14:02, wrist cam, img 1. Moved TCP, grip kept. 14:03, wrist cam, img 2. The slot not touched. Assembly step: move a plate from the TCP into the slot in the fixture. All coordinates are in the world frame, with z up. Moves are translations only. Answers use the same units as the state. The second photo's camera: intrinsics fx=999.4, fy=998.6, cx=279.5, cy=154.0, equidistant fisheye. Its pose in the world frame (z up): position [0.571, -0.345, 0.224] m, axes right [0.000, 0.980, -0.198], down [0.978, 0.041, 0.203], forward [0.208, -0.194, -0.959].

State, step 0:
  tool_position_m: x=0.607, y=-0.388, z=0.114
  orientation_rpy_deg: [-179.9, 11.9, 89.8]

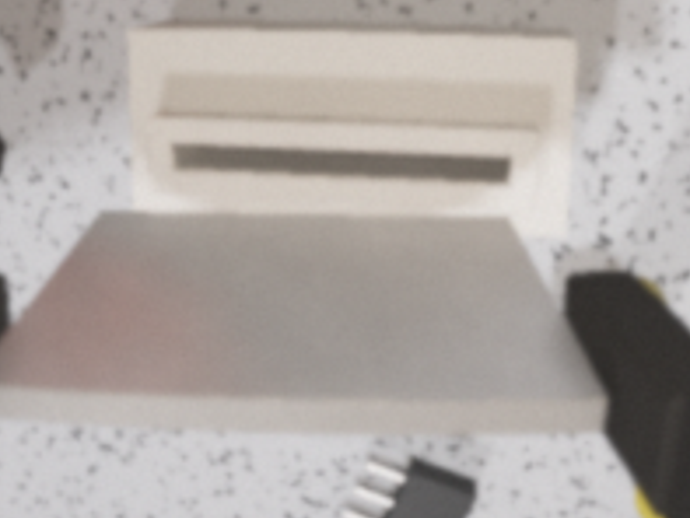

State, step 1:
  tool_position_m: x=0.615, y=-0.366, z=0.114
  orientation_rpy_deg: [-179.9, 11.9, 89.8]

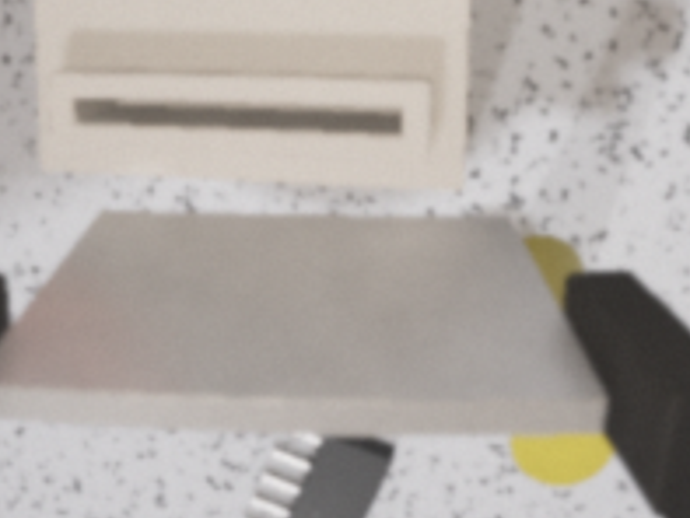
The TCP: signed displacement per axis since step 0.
x=0.008, y=0.022, z=0.000

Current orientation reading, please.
[-179.9, 11.9, 89.8]
